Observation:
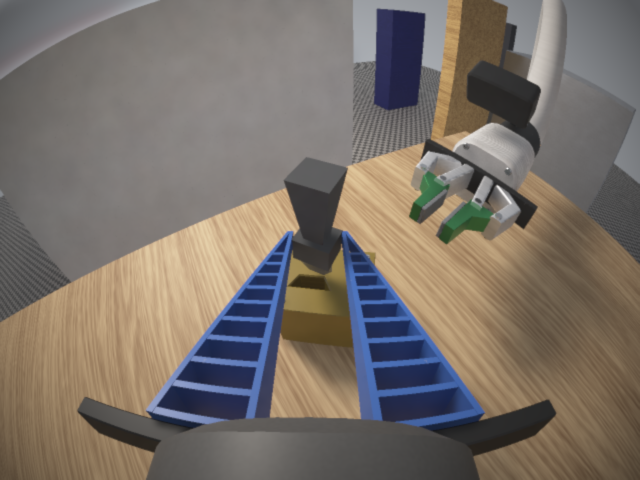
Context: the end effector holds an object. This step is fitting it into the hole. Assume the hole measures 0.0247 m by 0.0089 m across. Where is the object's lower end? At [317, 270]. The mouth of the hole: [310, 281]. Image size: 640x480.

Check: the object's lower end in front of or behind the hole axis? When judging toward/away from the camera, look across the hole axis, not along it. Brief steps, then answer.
Tip at [317, 270], hole at [310, 281]
Gap along the axis ≈ 3.7 mm
Pushed straight in, it lands at [317, 273]
Its miss has a component of 7.2 px away from the viewer
Scale that way ≈ 1.32 px/mm
Offset = 7.2 / 1.32 = 5.5 mm
Final answer: Behind
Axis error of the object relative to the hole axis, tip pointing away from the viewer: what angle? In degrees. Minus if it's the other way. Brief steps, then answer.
If it were straight, the object would be seen about 37° from end-on
It's seen about 36° from end-on
Its top leans 37 - 36 = 1° toward the viewer, so its tip points away from the viewer
Final answer: 1
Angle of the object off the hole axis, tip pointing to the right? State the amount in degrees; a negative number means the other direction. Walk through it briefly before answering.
Tip at [317, 270]
50 mm back along its center line: [317, 209]
If it were straight, that would be at [312, 207]
The difference has a component of 4.3 px to the right
At about 2.08 px/mm, that's 4.3 / 2.08 = 2.1 mm
Its top leans asin(2.1 / 50) = 2° that way, so its tip points to the left
Final answer: -2
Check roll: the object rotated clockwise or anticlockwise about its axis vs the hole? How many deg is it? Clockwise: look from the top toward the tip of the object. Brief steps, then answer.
Across its tip, its midline runs from [310, 267] to [324, 273]
Matched to the hole, that would run from [309, 269] to [325, 271]
So it's rolled about 17° clockwise
Final answer: Clockwise, 17 deg
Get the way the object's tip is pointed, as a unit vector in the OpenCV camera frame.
[0.00, 0.67, 0.75]
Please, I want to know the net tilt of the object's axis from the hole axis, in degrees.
3 deg
